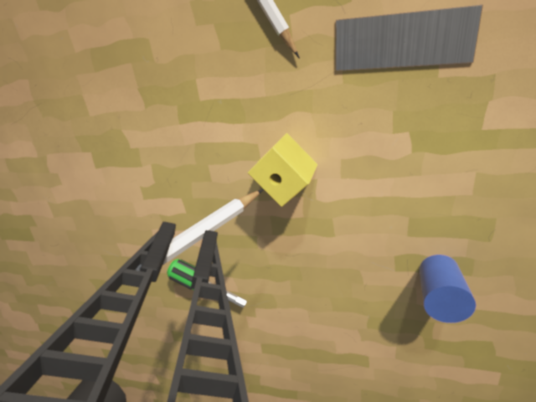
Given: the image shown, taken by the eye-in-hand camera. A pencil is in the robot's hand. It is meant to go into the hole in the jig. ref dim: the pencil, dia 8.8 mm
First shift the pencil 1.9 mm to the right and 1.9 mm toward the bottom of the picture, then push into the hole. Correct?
Not yet. Swing the pencil's back end 30 degrees to the right and 13 degrees toward the top of the picture, pivoting on its leading end. Then make that move, and guide it straight in.
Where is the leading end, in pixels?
[263, 189]
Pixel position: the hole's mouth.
[275, 179]
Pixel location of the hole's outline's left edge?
[269, 178]
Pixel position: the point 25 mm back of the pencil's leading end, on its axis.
[233, 208]
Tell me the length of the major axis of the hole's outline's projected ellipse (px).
13 px
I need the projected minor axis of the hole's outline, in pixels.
12 px
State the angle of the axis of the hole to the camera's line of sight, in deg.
25 degrees
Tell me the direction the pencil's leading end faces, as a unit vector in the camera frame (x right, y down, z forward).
[0.70, -0.48, 0.52]
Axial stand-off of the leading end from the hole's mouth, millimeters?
23.3 mm
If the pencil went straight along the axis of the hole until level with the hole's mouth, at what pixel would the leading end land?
[272, 176]
